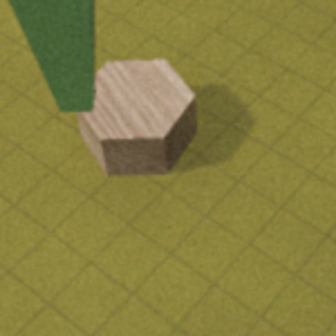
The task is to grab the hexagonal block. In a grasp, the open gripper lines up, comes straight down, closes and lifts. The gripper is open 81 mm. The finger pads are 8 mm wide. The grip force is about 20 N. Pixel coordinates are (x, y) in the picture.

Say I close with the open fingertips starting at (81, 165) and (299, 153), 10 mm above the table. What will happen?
A finger catches its edge, and pushes it aside.
